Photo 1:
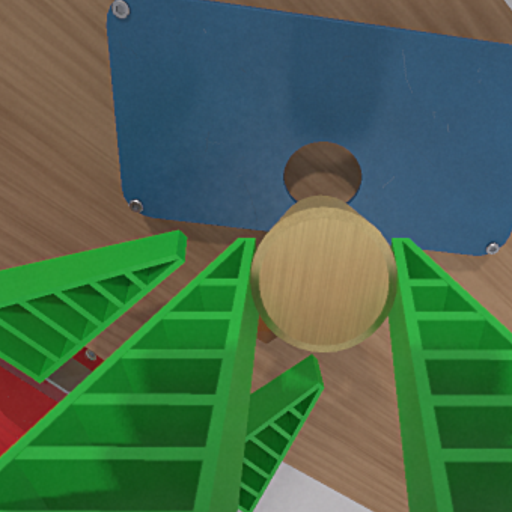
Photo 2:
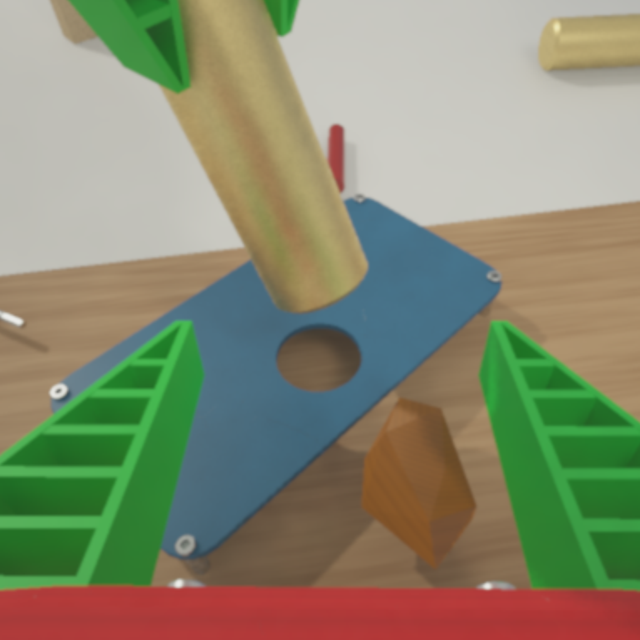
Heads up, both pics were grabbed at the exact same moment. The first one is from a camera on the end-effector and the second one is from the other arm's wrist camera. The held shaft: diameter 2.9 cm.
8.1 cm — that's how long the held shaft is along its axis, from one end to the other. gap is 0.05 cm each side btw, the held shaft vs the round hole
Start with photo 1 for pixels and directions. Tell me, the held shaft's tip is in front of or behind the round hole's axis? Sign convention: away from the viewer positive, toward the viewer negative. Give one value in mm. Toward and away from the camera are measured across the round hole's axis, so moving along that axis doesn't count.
+4

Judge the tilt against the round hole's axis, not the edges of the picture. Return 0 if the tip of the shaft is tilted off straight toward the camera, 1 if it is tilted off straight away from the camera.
1

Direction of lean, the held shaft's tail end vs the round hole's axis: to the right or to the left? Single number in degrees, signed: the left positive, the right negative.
-1

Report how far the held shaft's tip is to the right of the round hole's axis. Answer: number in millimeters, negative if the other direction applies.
0
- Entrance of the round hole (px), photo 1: (322, 178)
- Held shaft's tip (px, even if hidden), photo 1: (320, 238)
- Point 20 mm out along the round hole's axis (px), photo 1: (322, 205)
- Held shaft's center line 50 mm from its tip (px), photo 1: (322, 260)
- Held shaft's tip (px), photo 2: (322, 288)
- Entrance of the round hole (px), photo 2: (318, 356)
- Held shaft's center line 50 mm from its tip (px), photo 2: (242, 112)
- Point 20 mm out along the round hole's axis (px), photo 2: (316, 317)
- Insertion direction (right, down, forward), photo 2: [0.02, 0.59, 0.80]
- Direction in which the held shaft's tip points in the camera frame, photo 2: [0.37, 0.76, 0.54]
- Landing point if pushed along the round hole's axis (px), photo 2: (326, 362)
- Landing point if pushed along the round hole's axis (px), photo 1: (321, 187)

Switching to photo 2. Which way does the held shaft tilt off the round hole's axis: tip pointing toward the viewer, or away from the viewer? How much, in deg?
Toward, 19°
